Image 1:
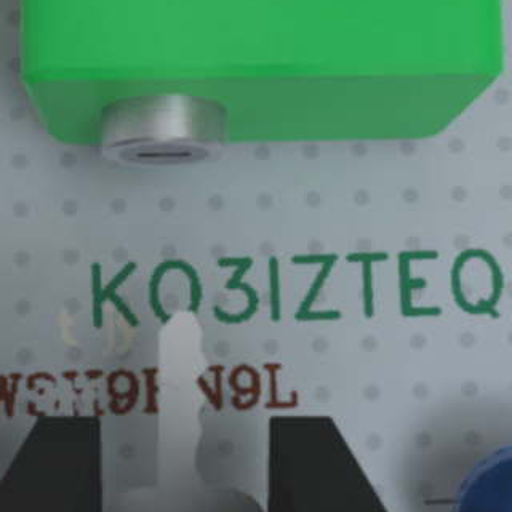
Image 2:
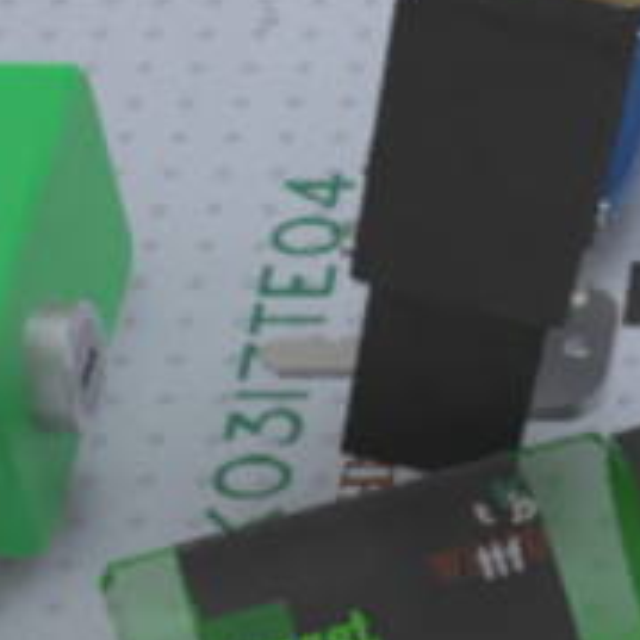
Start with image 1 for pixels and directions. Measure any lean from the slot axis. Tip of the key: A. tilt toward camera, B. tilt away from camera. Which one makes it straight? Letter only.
A
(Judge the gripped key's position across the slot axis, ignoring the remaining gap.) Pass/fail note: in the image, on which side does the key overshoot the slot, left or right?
Right
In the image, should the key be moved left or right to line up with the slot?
Left
